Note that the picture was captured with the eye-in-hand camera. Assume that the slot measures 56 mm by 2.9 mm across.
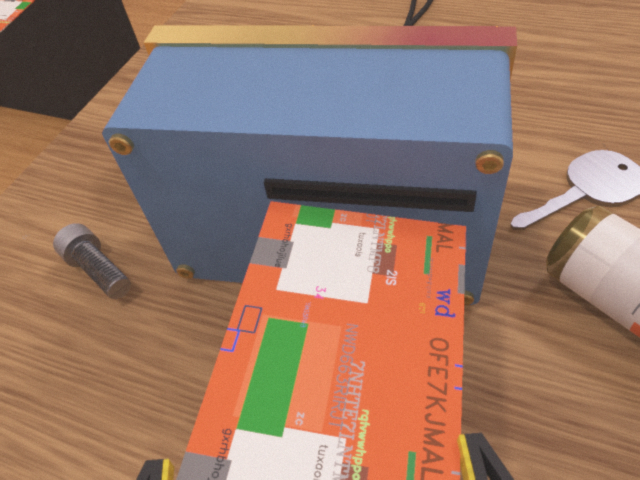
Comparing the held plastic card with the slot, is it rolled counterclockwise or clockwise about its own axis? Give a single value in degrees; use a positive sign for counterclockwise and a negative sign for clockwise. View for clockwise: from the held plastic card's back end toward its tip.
-4.8
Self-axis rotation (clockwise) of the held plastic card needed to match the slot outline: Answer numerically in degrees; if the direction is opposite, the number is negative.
-4.8
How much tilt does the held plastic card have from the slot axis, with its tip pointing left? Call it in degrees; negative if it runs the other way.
-0.4
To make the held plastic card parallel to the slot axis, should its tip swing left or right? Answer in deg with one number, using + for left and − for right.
+0.4
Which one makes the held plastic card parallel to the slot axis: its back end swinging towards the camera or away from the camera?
Away
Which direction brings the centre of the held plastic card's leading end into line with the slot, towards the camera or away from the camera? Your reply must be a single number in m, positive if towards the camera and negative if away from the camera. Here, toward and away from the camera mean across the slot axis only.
-0.0016
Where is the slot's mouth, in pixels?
(366, 196)
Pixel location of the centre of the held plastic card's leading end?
(366, 214)
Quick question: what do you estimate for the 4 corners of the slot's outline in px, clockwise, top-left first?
(271, 187), (467, 199), (466, 206), (273, 194)
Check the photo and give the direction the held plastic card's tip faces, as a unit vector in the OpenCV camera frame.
[0.19, -0.76, 0.63]
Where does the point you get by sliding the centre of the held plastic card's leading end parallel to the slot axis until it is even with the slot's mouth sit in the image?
(369, 193)
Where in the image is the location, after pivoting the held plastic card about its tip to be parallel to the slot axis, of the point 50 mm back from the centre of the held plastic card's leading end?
(336, 383)
